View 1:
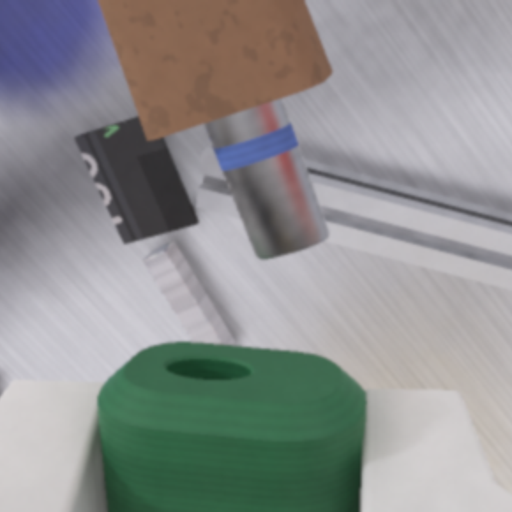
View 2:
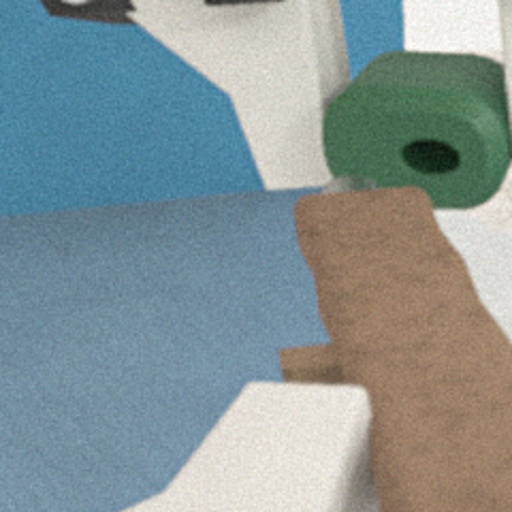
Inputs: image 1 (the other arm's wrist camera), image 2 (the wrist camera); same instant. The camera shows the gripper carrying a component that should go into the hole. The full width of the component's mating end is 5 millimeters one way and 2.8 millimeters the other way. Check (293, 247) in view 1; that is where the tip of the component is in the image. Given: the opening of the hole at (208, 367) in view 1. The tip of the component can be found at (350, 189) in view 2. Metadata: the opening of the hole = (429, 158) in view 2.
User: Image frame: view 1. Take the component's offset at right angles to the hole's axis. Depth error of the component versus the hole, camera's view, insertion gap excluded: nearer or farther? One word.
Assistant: nearer
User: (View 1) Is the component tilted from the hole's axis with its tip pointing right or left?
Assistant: Right
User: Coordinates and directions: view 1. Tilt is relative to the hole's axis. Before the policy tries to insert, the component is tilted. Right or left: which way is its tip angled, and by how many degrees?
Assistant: Right, 21 degrees
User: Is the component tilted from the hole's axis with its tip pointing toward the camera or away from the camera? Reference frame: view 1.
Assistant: Toward
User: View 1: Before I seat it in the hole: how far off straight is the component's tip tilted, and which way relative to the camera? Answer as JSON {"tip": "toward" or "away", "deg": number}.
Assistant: {"tip": "toward", "deg": 4}
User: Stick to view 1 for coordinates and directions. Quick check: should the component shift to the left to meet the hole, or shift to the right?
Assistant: It should shift to the left.
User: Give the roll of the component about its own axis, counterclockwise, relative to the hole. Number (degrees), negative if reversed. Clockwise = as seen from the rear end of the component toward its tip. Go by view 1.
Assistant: 0
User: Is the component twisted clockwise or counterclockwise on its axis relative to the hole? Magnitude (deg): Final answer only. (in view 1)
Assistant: 0°
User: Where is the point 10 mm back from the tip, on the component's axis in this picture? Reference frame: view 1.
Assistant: (233, 87)
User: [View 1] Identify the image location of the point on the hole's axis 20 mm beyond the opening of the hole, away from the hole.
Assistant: (198, 48)
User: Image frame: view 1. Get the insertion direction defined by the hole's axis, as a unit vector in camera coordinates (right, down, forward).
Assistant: [-0.06, 0.86, 0.50]
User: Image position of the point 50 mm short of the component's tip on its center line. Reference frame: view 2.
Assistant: (465, 456)
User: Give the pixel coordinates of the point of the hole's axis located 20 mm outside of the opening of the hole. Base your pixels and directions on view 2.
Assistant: (384, 233)
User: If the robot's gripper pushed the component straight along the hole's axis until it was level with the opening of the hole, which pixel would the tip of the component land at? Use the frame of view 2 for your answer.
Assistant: (372, 159)
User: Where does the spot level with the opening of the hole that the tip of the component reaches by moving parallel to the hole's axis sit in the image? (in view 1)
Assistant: (292, 372)
